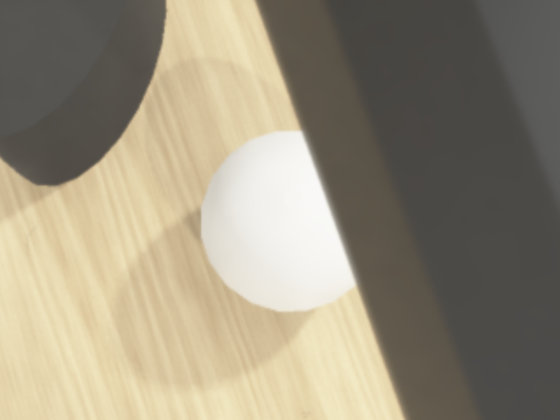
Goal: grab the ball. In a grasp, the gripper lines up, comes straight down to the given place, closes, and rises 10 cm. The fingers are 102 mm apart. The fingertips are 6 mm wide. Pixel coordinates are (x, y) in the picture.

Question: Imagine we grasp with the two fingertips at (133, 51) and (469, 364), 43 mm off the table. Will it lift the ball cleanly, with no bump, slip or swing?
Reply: No
